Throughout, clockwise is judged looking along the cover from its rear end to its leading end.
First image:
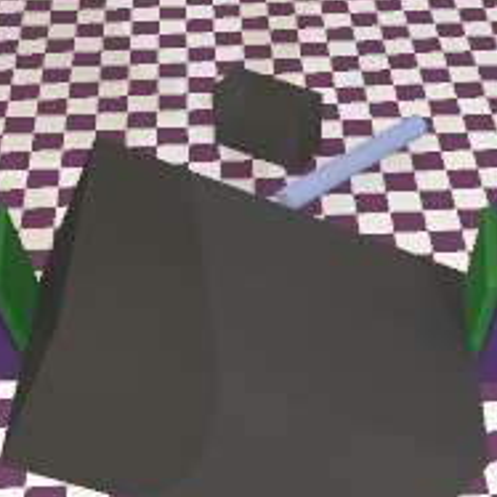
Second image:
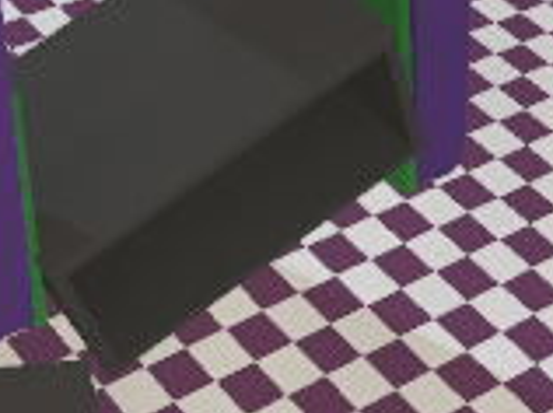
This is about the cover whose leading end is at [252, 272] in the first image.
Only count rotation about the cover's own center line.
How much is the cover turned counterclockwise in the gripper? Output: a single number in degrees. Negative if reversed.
-25
